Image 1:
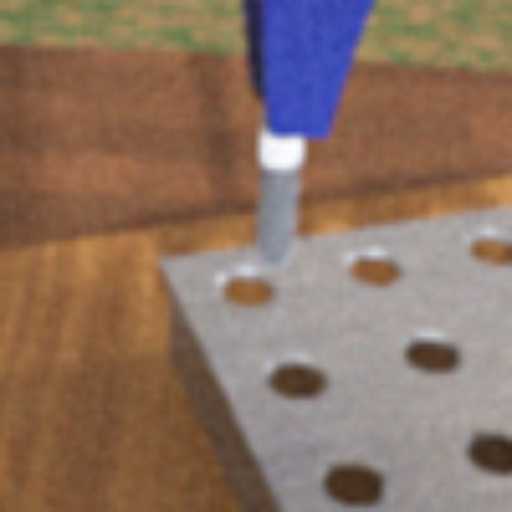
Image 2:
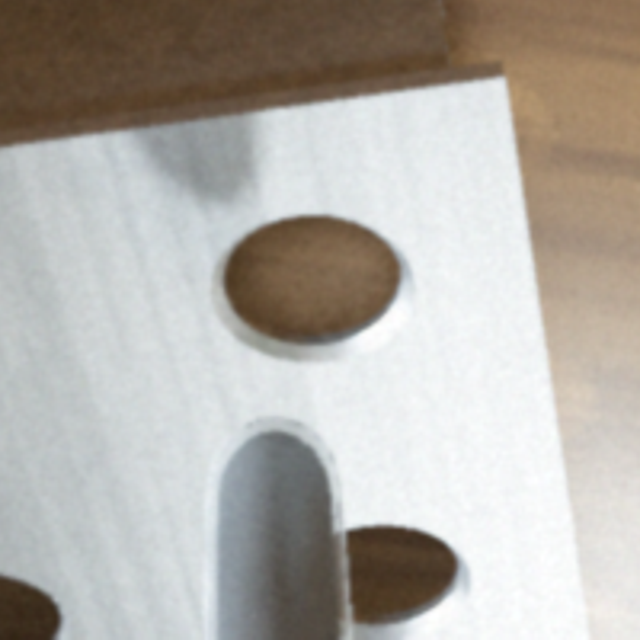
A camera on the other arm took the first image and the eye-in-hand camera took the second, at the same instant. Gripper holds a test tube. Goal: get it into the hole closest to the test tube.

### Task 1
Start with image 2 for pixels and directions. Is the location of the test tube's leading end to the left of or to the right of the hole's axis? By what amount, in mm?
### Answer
left, 2.7 mm
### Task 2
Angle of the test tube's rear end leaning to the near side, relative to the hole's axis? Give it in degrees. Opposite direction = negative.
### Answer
1
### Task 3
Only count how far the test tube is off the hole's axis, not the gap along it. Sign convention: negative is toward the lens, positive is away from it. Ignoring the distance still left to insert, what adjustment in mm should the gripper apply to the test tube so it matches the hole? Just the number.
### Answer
-4.8
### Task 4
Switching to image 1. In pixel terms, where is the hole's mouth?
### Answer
[247, 288]
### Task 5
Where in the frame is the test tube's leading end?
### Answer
[273, 266]
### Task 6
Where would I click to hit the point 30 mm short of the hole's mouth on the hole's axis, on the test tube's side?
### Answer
[257, 177]
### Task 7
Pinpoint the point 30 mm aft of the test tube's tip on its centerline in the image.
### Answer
[280, 150]
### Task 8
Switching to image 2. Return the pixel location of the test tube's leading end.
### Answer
[273, 434]
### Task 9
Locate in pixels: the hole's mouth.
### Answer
[312, 290]
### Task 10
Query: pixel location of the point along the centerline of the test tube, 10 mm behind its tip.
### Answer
[276, 568]
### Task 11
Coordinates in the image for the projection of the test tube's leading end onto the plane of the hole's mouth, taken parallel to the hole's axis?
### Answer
[273, 340]
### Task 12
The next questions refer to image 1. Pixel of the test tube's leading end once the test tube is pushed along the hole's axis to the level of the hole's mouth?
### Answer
[270, 294]
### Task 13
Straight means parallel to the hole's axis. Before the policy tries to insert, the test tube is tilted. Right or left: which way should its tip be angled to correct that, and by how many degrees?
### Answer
Left, 2 degrees
